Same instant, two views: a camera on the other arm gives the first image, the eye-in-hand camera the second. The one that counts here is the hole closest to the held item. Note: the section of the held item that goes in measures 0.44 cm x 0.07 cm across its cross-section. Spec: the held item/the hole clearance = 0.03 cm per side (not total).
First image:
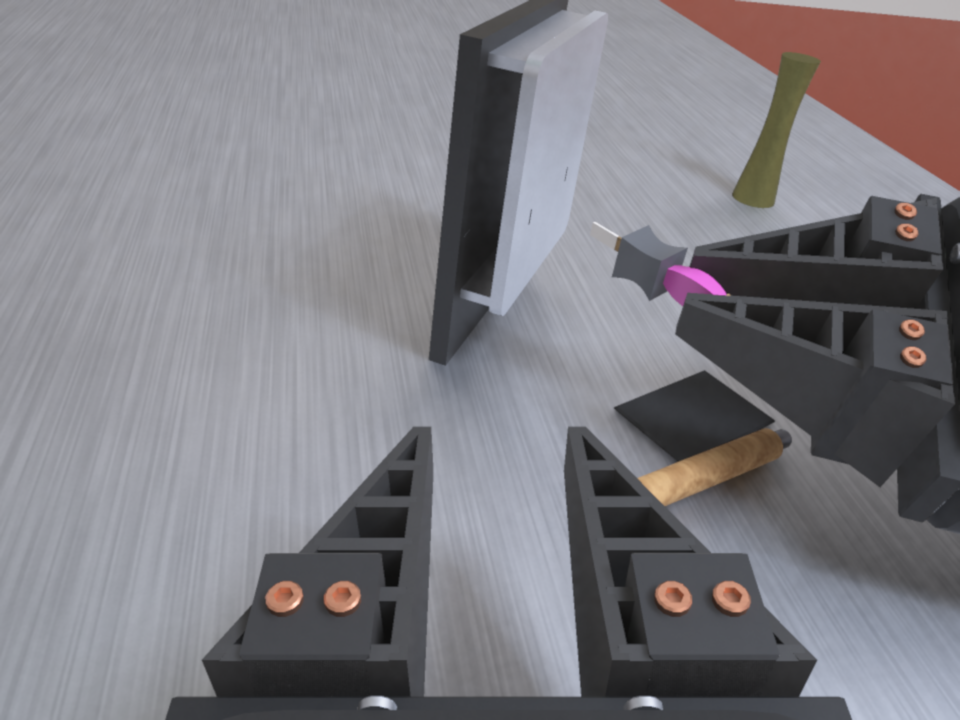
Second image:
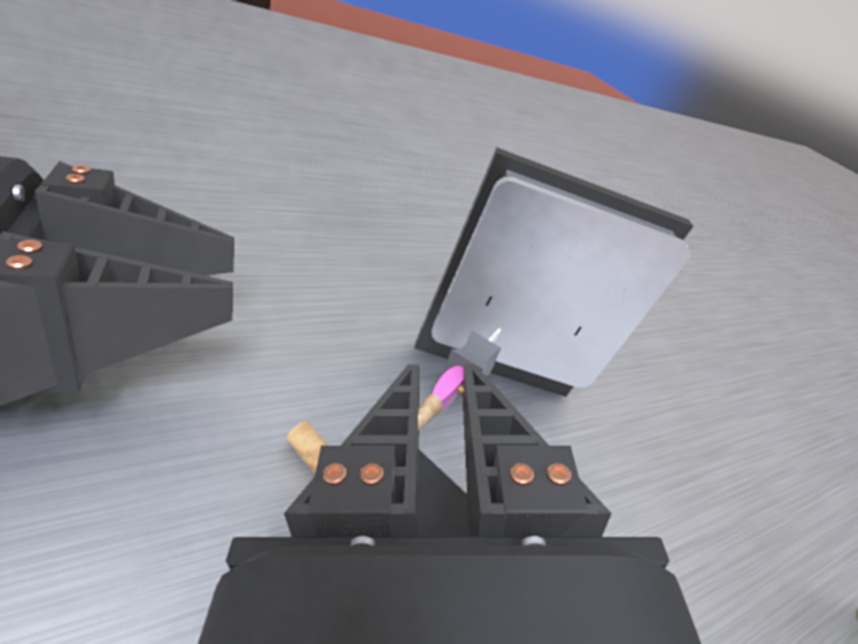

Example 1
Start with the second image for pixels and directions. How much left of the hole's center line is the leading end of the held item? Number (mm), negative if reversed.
-3.5
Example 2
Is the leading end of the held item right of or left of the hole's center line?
Right
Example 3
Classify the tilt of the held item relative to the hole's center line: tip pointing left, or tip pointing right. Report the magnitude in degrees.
Right, 25°
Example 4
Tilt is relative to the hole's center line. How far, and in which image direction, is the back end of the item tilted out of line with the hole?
25° to the left
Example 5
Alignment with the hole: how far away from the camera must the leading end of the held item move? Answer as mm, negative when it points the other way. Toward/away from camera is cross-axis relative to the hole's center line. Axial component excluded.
-1.7
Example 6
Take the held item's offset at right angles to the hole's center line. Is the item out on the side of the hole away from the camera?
Yes
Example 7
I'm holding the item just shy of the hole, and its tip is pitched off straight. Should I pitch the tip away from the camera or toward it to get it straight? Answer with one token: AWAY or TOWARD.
TOWARD
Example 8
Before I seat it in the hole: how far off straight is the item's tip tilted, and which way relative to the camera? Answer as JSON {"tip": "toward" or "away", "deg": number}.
{"tip": "away", "deg": 8}
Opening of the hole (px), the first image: [530, 217]
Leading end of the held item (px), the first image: [592, 228]
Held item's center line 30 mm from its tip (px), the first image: [673, 277]
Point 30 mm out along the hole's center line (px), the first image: [629, 244]
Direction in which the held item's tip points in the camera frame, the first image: [-0.67, -0.53, 0.52]
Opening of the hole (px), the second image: [488, 301]
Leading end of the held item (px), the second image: [498, 333]
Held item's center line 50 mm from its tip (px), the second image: [426, 412]
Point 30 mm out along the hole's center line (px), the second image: [488, 351]
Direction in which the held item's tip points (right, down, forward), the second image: [0.52, -0.45, 0.72]
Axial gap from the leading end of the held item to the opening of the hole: 17.9 mm
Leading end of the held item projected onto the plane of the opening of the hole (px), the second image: [497, 304]
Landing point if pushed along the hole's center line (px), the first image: [534, 212]
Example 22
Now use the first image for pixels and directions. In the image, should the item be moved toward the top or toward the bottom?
Bottom
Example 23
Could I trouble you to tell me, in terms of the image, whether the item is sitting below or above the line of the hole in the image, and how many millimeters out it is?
Above, 1.5 mm
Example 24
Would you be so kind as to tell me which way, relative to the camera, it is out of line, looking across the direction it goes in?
Away from the camera
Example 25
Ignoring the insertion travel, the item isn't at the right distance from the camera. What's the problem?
It's too far from the camera.
